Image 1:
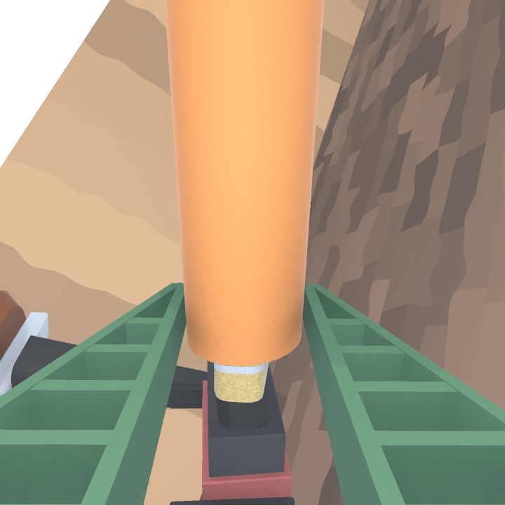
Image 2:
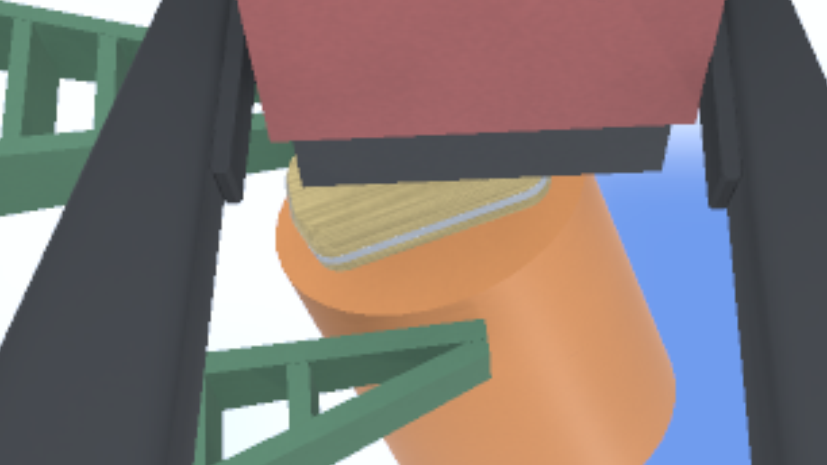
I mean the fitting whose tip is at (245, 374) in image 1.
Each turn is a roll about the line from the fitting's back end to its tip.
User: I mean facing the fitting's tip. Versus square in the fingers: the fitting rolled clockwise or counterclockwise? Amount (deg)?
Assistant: Counterclockwise, 7 degrees
